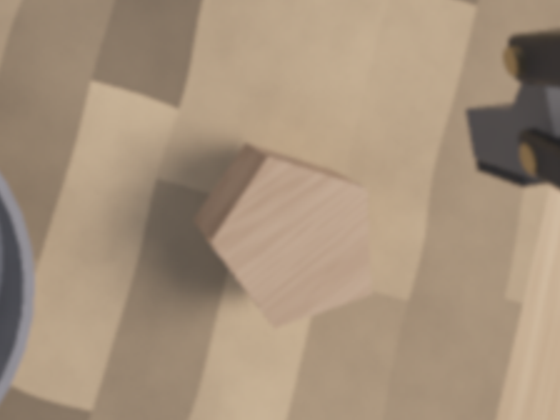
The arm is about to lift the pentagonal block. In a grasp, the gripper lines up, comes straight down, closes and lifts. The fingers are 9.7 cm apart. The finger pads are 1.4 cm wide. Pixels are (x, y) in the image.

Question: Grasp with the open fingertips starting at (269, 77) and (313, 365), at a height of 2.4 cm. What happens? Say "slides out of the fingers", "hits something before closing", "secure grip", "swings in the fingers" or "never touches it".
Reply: secure grip
